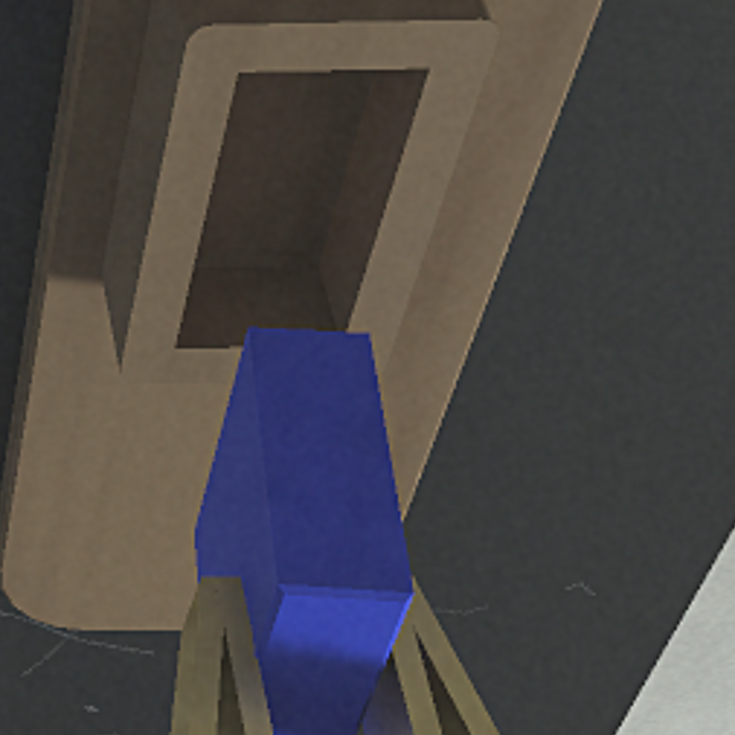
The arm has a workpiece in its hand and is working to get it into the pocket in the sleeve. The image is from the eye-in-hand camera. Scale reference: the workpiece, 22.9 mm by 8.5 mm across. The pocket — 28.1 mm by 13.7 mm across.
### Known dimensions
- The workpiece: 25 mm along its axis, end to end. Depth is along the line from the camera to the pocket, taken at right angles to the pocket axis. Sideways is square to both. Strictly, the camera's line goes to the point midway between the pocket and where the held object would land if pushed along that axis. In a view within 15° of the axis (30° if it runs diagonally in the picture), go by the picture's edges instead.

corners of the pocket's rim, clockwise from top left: (238, 72), (429, 68), (341, 346), (174, 348)
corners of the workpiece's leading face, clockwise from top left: (252, 327), (360, 333), (297, 530), (200, 524)
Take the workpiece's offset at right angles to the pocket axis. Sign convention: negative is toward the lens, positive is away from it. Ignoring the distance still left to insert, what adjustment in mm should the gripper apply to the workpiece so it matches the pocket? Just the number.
-7
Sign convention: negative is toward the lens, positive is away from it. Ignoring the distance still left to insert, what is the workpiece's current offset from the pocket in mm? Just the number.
7
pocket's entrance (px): (293, 218)
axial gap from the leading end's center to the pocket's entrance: 15 mm
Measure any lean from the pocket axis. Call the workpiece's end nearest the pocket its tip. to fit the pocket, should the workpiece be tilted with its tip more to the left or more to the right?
left
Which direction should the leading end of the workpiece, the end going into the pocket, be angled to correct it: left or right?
left
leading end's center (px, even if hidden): (276, 434)
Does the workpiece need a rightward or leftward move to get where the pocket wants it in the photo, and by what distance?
Rightward, 5 mm
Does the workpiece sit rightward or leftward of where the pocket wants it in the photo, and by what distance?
Leftward, 5 mm
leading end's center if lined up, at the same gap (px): (331, 351)
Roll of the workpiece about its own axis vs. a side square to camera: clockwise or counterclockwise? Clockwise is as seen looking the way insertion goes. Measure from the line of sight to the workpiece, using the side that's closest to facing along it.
clockwise
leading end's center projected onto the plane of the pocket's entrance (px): (242, 301)
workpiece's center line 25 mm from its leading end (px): (308, 696)
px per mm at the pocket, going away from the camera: 9.4
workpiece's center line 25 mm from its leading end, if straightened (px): (342, 698)
